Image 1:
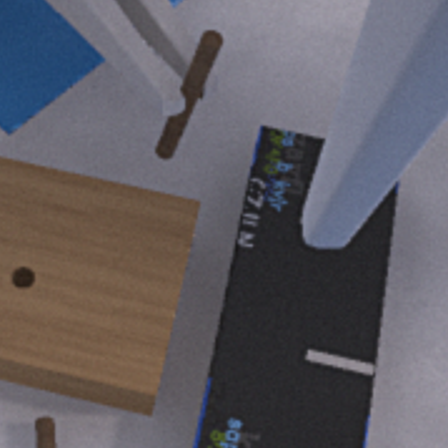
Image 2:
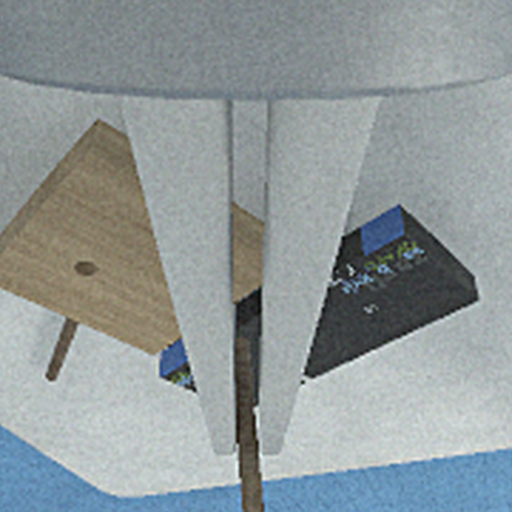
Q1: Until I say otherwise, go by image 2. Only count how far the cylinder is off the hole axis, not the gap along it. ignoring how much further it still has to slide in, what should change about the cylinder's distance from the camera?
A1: make it farther
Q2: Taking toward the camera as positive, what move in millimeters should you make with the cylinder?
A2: -9.6 mm
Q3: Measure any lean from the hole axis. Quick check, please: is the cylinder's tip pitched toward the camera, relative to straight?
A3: Yes
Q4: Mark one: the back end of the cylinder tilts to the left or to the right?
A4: right
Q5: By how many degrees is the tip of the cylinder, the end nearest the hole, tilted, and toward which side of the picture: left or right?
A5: 6° to the left
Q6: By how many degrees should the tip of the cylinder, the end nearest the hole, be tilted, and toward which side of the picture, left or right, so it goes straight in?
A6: 6° to the right
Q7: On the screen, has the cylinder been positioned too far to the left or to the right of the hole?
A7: It has been positioned too far to the right.
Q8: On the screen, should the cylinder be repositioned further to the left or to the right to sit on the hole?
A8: It should be repositioned further to the left.
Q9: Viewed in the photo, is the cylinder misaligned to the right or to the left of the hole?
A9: Right
